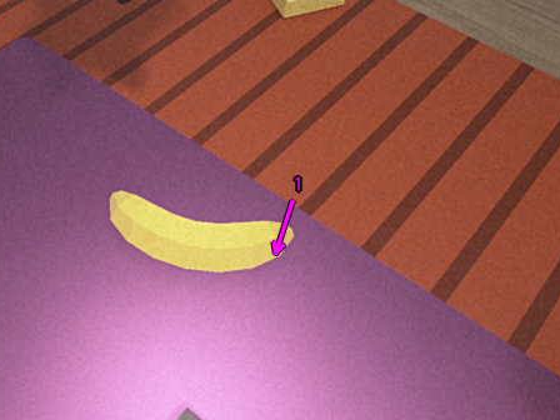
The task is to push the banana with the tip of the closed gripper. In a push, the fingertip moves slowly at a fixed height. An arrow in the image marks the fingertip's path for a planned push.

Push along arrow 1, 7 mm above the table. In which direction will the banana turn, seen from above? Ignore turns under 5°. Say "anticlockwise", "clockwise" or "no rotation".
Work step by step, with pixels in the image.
The push goes from [292, 201] to [275, 253].
In the image, it goes mostly down.
The center of mass is at [193, 236]. Projected to the push's height, it's at [193, 241].
The push's line passes right of the center of mass.
Pushing down, right of the center of mass, turns it clockwise.
Answer: clockwise
